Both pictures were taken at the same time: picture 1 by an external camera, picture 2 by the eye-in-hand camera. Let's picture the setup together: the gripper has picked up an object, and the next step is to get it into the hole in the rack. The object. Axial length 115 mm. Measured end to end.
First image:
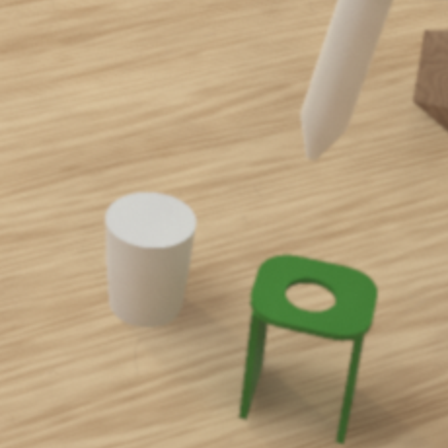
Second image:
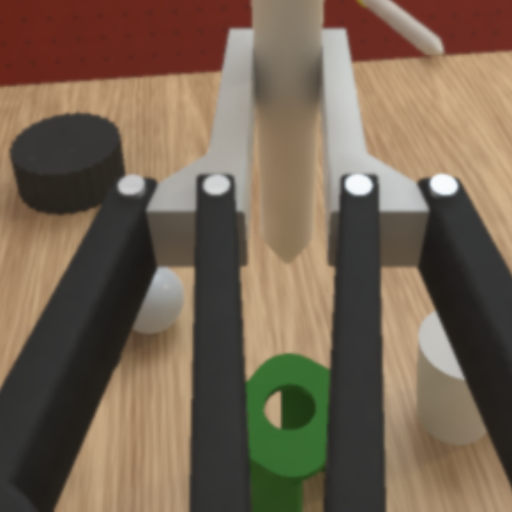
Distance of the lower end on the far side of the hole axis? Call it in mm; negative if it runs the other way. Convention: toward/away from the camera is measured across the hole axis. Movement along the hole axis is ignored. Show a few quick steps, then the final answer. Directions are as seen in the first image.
The first image: lower end at (311, 157), hole at (310, 294)
The second image: lower end at (287, 258), hole at (290, 406)
Let g be the gap along the axis, d the offset away from the first image's camera, and s the offset to the right in the first image
s ≈ -5.9 mm
In the first image it looks 42.2 mm out along the axis: 0.77 g + 0.64 d + 0.01 s = 42.2
In the second image it looks 40.0 mm out along the axis: 0.59 g - 0.4 d - 0.7 s = 40.0
Solving: g = 58.1 mm, d = -3.9 mm
=> -3.9
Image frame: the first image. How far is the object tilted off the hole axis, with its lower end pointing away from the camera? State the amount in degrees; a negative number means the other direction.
-6
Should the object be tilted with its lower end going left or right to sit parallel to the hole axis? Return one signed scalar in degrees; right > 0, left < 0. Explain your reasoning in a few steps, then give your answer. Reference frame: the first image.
Lower end at (311, 157)
50 mm back along its center line: (360, 16)
If it were straight, that would be at (331, 17)
The difference has a component of 28.2 px right
At about 3.46 px/mm, that's 28.2 / 3.46 = 8.2 mm
Its tail end leans asin(8.2 / 50) = 9° that way, so its lower end points left
=> 9
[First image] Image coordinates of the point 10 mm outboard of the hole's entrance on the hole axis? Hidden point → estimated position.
(314, 271)
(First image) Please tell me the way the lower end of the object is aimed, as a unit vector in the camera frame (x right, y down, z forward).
[-0.19, 0.86, 0.47]
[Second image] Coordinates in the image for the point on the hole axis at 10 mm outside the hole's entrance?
(290, 386)
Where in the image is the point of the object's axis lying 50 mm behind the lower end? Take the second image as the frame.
(287, 140)
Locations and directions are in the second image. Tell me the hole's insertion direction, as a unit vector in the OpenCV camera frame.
[0.00, 0.86, 0.51]
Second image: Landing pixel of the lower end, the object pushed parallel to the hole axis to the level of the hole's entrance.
(288, 387)
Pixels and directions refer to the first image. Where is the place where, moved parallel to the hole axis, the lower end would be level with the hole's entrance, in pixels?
(292, 298)
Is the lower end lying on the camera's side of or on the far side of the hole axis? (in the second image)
Far side
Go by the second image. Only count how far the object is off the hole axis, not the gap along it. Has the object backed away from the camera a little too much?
Yes
